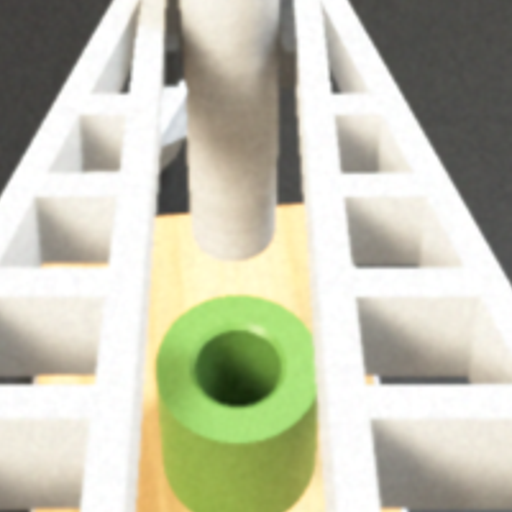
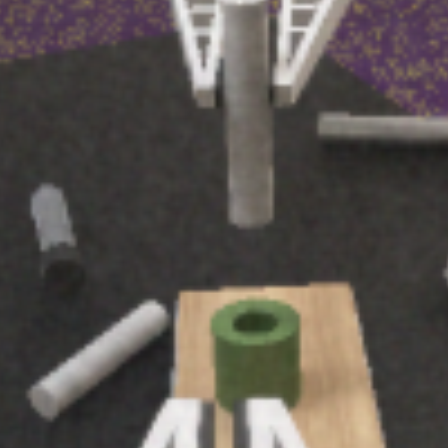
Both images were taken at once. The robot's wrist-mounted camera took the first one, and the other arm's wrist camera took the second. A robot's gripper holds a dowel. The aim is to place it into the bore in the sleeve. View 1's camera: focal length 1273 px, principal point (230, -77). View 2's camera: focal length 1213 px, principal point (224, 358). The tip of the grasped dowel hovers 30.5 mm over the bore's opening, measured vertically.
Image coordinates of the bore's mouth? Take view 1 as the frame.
(238, 364)

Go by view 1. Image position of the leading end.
(234, 227)

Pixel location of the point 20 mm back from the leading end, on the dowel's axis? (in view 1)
(232, 120)

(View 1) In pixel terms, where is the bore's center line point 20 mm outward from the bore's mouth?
(236, 278)

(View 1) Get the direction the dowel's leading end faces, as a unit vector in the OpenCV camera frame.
[0.01, 0.78, 0.62]

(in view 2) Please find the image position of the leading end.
(252, 217)

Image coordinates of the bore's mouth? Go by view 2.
(255, 320)

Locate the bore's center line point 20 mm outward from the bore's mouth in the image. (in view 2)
(252, 254)

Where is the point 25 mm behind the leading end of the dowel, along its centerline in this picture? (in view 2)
(248, 124)

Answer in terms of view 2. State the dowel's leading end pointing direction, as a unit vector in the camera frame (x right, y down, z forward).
[0.05, 0.84, 0.54]

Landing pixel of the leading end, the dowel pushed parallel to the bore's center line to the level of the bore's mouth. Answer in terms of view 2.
(256, 321)

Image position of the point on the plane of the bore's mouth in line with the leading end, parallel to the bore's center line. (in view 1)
(236, 363)

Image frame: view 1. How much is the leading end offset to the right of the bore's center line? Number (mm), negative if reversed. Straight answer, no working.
0
